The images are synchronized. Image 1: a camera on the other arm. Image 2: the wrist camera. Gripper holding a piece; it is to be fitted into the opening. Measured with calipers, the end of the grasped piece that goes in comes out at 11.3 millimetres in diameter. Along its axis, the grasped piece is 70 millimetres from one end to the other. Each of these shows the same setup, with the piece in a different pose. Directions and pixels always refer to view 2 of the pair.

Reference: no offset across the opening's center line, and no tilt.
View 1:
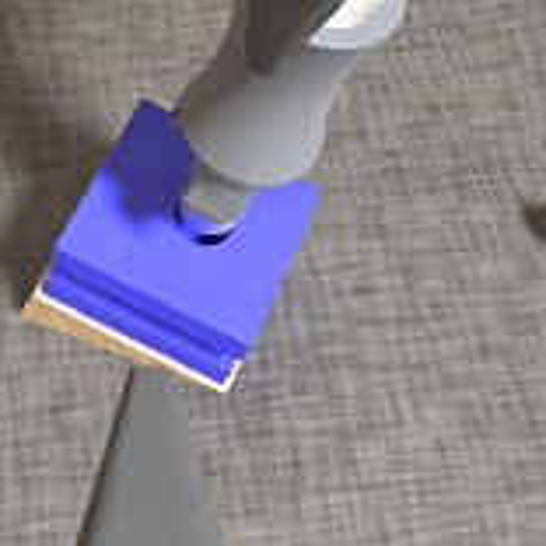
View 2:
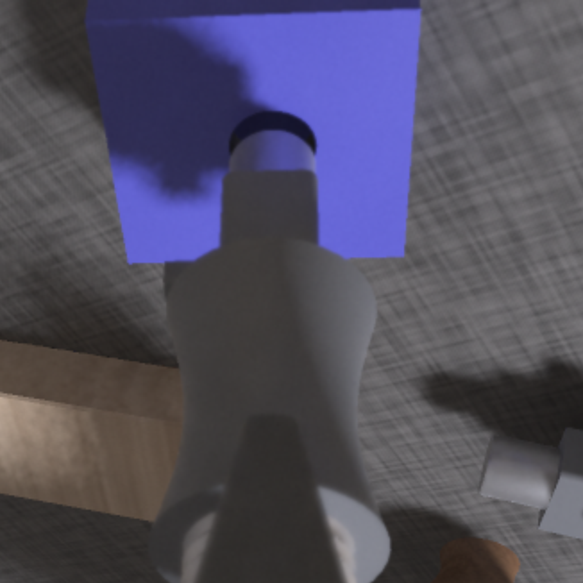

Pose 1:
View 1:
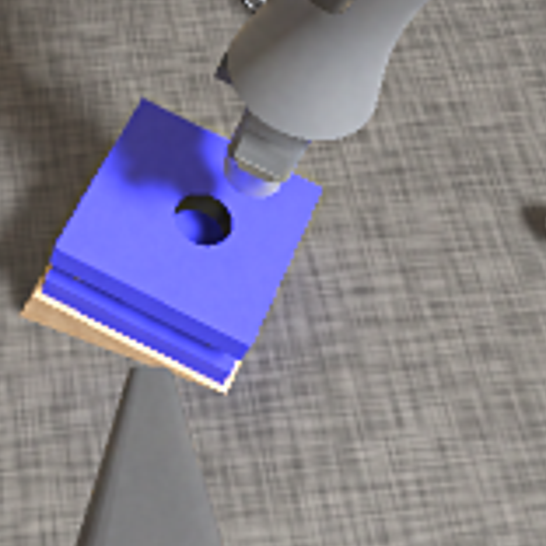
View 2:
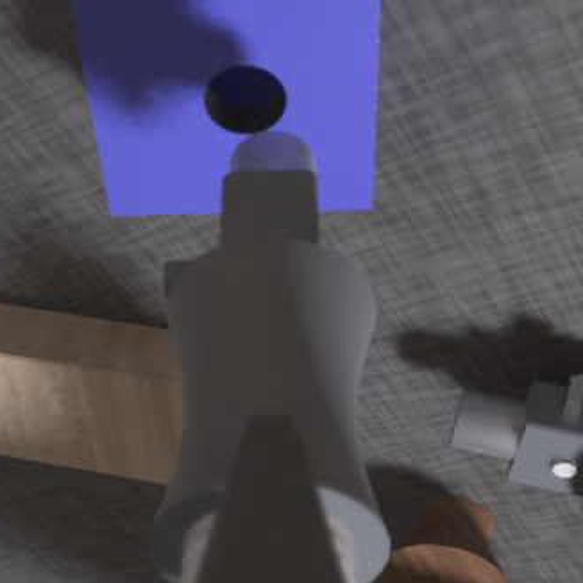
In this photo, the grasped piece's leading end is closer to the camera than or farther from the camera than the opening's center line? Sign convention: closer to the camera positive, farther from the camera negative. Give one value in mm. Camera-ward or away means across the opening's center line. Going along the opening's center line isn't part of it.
2.5
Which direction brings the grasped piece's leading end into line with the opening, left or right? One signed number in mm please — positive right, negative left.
-3.9
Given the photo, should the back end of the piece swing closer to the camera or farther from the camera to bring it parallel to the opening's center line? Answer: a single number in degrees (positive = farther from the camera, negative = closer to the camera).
0
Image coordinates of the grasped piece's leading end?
(272, 163)
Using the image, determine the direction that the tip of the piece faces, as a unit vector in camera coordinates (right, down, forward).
[0.02, -0.82, 0.58]
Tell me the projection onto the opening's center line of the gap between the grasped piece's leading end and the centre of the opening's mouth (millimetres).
16.1 mm

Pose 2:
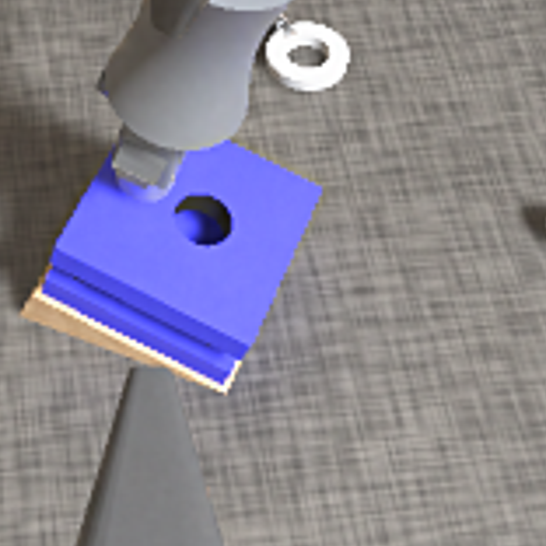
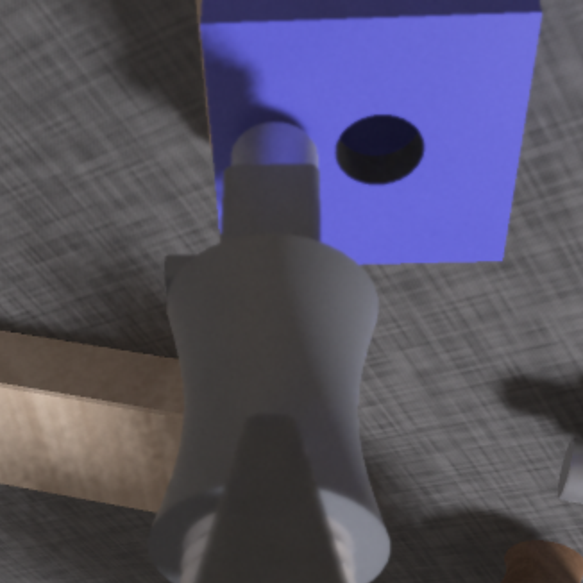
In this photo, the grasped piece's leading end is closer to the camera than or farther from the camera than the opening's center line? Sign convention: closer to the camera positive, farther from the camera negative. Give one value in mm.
1.5
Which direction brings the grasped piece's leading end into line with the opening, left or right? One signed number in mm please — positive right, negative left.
13.7
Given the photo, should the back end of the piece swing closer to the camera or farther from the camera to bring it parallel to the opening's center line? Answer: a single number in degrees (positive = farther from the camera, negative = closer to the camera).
-1
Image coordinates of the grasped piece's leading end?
(274, 154)
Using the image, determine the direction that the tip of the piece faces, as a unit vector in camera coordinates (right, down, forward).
[0.02, -0.83, 0.56]
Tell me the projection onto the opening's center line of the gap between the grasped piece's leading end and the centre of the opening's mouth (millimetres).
1.6 mm

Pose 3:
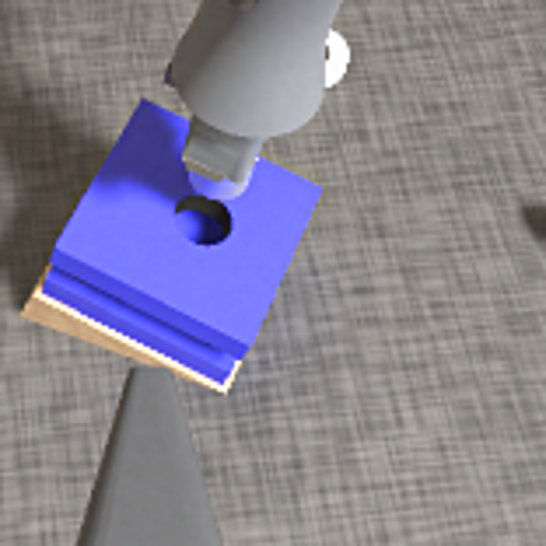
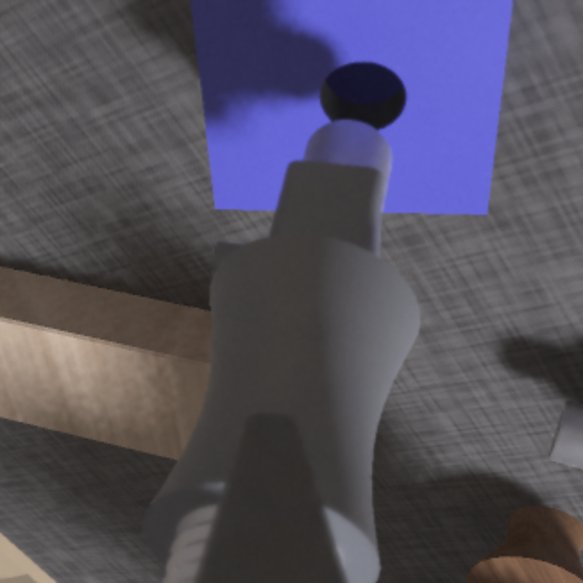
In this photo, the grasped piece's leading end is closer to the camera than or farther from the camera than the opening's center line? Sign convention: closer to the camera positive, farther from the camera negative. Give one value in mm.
1.1
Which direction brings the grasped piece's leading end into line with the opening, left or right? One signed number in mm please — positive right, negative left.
1.2
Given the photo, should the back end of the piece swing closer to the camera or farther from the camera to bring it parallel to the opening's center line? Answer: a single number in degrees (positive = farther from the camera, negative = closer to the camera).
-1
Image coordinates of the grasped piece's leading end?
(349, 153)
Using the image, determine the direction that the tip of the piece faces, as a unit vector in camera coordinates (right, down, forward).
[0.20, -0.83, 0.53]
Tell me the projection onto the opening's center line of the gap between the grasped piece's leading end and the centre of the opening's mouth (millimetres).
12.4 mm
